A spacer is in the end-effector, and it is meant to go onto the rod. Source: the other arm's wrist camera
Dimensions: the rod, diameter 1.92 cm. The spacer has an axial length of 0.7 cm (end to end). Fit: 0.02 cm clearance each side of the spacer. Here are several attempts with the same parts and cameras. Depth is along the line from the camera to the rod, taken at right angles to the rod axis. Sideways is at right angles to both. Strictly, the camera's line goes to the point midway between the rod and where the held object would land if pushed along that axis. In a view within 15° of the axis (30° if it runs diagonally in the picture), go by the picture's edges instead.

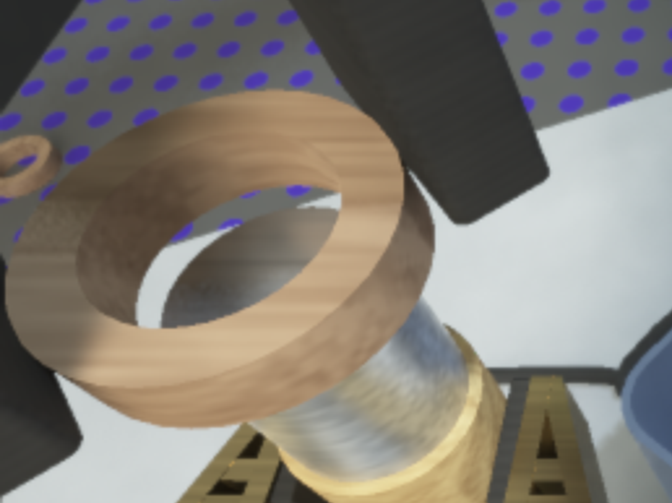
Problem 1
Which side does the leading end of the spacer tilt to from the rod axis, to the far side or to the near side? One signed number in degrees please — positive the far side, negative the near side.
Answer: 0.0
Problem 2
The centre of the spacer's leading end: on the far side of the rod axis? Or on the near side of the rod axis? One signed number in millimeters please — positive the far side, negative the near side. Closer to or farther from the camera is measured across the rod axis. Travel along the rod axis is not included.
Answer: 0.0
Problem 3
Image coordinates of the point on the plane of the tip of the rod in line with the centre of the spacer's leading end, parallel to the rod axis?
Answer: (277, 291)

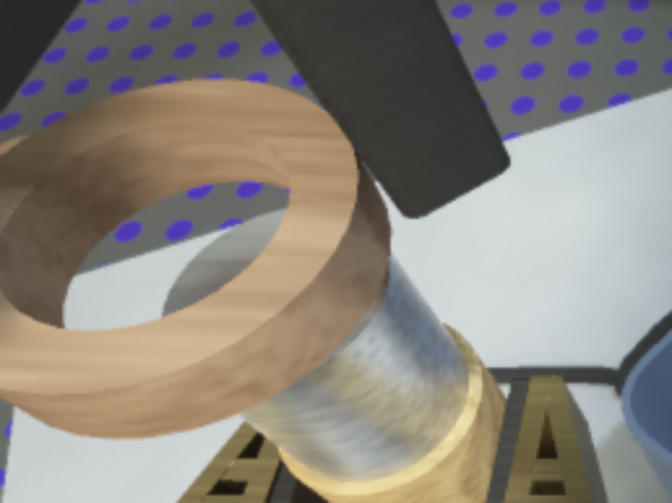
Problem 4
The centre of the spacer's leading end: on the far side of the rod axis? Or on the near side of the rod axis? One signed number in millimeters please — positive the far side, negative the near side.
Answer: -0.5
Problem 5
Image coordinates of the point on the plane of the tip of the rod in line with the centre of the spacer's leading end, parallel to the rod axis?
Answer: (248, 318)
